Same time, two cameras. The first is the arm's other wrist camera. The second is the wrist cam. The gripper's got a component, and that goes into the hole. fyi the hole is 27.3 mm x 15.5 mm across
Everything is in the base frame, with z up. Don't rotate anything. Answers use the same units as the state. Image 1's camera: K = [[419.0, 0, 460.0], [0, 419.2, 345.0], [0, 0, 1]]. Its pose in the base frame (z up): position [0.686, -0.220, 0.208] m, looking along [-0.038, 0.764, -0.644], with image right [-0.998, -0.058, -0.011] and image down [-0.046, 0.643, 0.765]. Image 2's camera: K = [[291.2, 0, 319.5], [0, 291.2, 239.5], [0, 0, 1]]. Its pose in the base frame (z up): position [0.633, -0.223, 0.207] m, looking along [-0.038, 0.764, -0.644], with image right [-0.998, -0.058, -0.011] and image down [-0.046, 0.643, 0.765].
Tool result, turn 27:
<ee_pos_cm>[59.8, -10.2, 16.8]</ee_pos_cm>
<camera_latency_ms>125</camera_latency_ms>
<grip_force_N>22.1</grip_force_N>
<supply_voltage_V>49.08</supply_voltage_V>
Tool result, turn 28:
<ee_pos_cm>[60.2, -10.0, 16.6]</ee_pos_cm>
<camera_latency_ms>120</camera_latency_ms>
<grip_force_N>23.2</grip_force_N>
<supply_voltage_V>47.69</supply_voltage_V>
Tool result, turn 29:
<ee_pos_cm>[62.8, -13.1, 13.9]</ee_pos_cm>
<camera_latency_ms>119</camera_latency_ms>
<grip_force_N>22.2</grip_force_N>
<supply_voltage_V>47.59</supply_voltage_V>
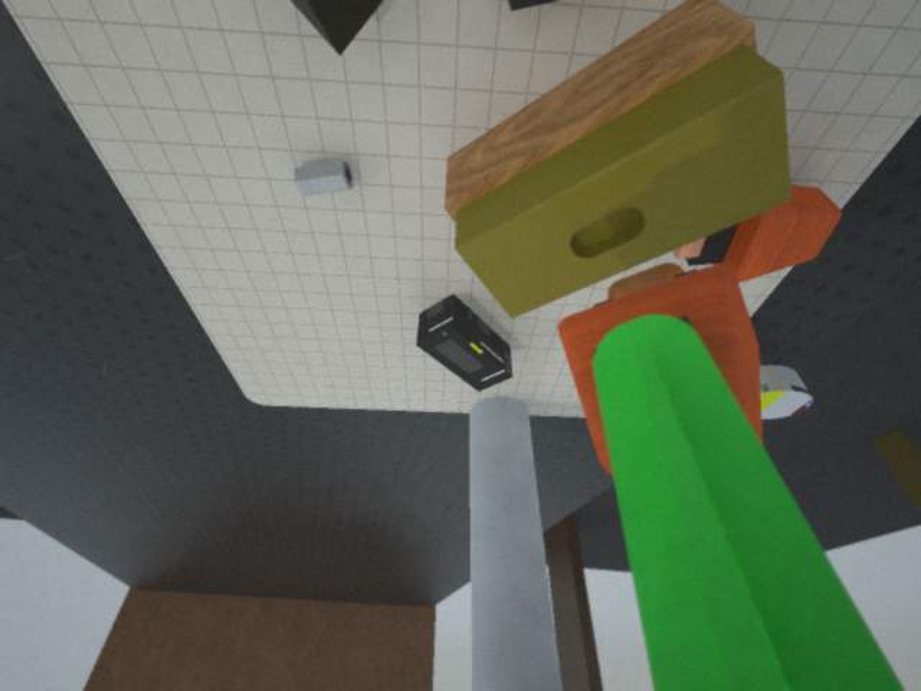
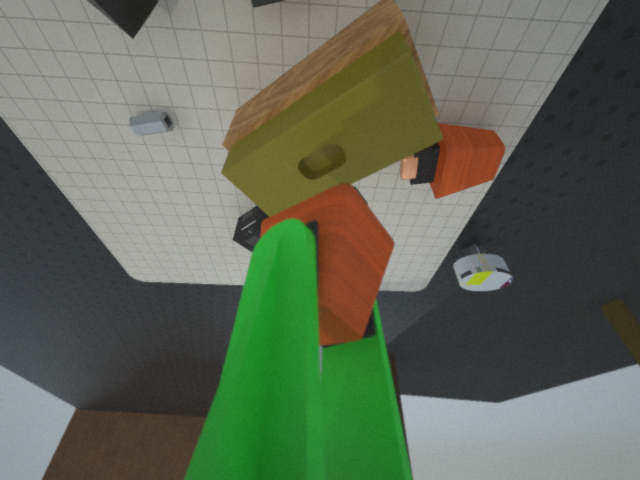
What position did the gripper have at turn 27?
[59.8, -10.2, 16.8]
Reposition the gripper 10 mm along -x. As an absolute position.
[61.8, -13.1, 13.9]
